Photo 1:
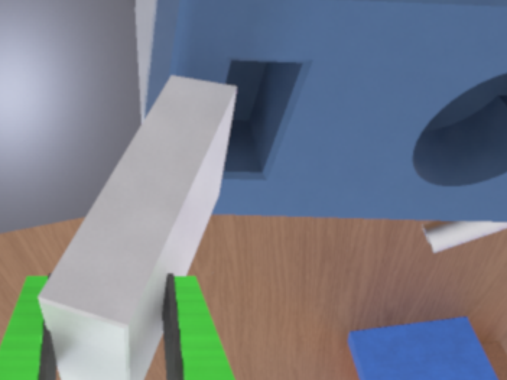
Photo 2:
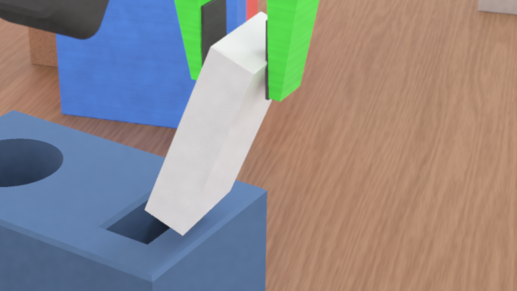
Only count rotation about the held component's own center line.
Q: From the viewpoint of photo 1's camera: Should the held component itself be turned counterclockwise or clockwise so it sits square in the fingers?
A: clockwise
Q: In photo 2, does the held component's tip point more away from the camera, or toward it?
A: away
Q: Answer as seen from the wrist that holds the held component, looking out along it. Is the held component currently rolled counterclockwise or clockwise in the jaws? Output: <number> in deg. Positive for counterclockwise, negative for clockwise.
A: 3
